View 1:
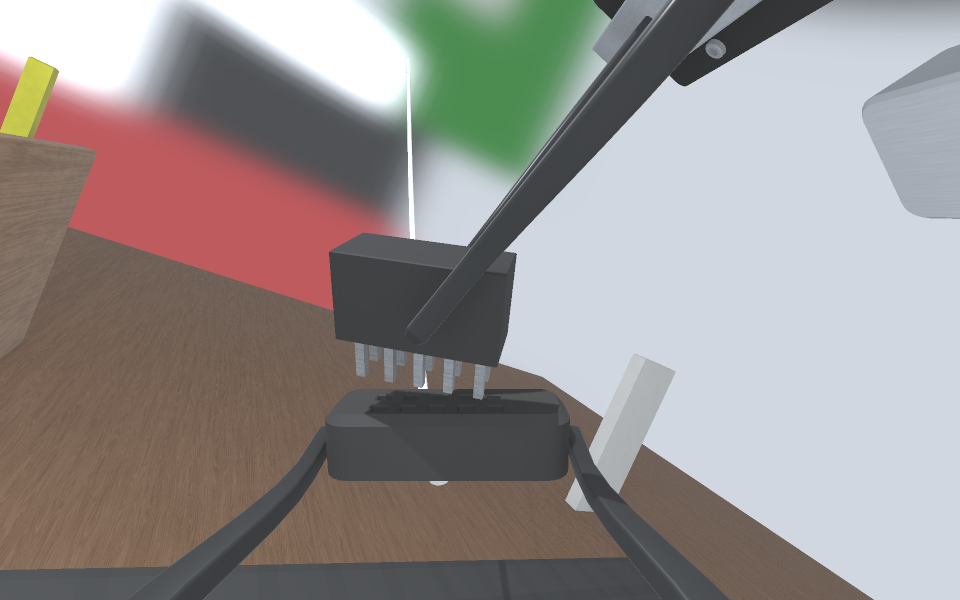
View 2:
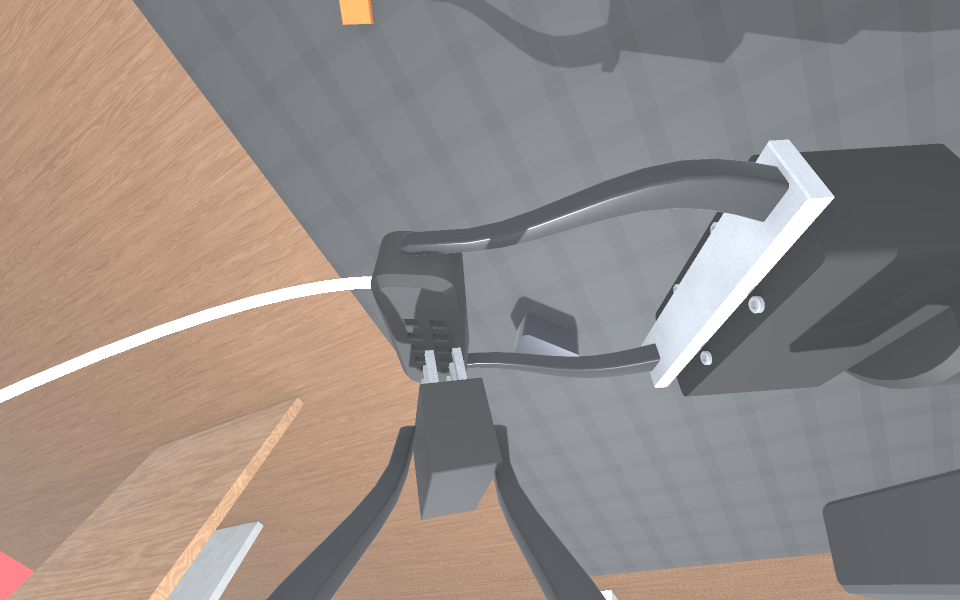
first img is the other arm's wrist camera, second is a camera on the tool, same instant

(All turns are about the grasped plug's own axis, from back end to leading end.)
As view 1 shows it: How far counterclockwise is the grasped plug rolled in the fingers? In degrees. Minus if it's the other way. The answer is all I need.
-10
